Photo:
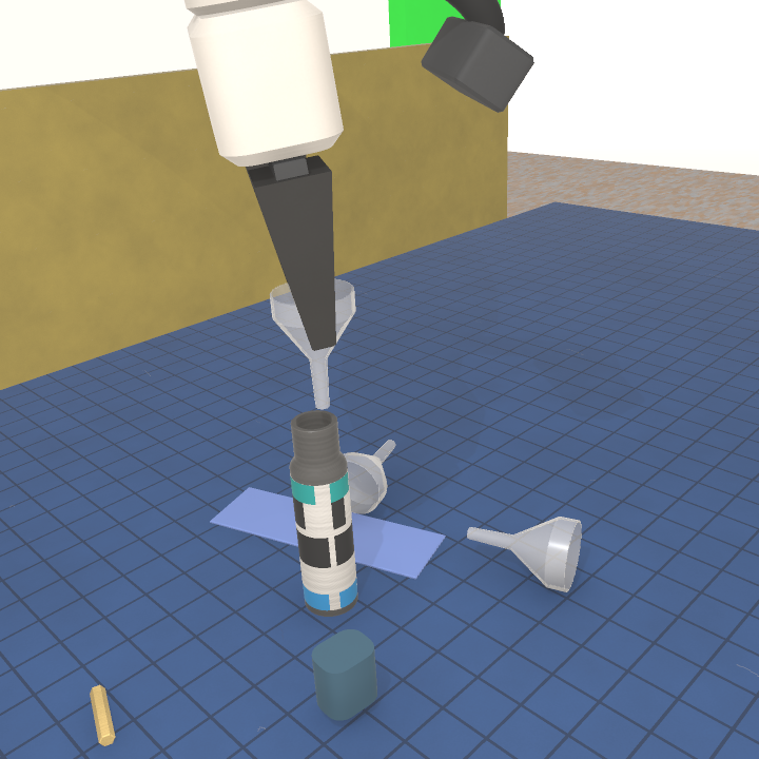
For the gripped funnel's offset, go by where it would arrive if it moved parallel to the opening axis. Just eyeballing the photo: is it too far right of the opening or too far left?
It's too far right.
